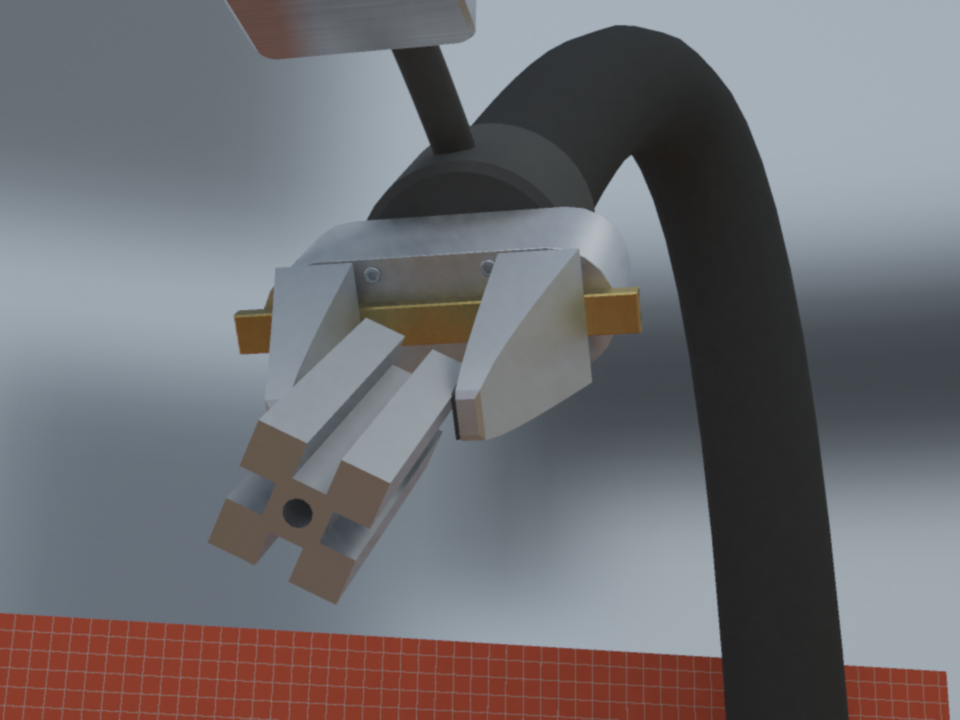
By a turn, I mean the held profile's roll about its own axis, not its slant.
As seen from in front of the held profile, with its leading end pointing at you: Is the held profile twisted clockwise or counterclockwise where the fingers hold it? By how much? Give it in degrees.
Clockwise, 29 degrees

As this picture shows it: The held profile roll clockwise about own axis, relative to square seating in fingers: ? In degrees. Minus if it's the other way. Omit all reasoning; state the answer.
29

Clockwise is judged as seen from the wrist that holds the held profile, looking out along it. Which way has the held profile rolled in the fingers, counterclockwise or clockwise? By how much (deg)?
Counterclockwise, 29 degrees
